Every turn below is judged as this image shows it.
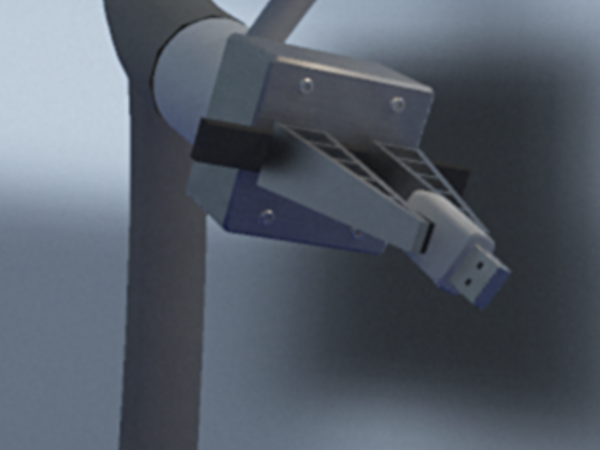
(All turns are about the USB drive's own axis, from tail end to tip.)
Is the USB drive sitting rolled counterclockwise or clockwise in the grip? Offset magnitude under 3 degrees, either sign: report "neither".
Clockwise
